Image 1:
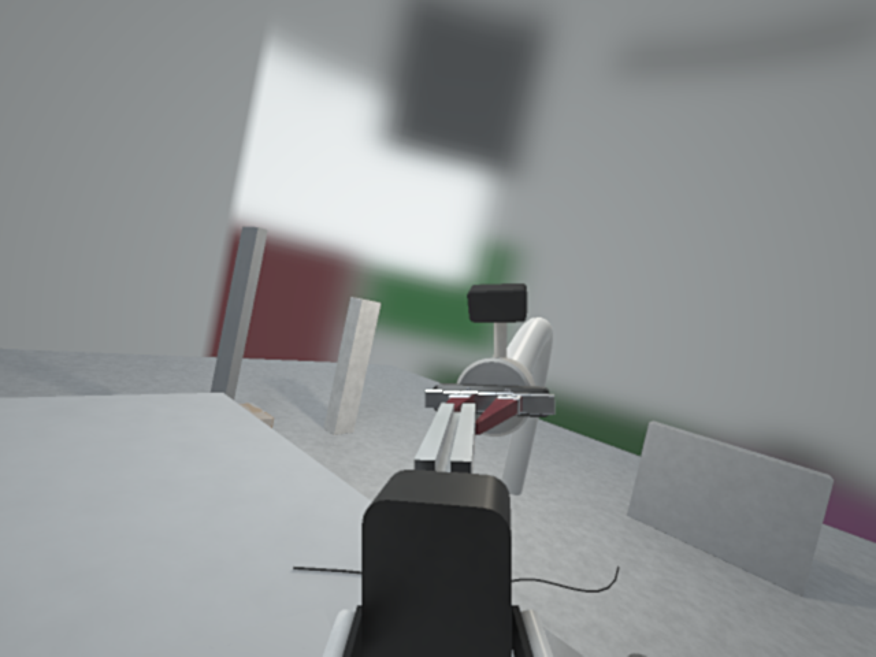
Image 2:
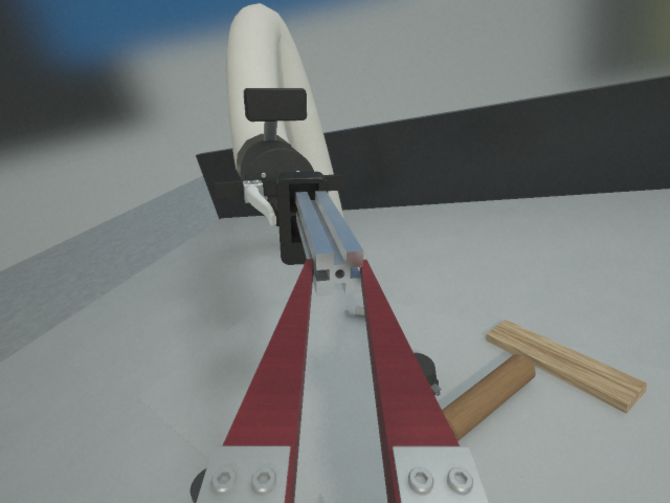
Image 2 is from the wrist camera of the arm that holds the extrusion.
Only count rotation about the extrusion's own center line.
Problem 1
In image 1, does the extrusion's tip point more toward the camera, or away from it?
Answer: toward

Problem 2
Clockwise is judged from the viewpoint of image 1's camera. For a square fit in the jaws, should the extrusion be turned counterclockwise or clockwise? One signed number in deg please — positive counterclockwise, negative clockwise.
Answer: 0

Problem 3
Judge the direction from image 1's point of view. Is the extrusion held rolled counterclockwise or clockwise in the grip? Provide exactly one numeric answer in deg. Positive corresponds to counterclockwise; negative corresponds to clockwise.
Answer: 0

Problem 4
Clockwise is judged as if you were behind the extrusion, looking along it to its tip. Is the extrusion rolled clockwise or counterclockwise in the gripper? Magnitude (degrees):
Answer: 0 degrees
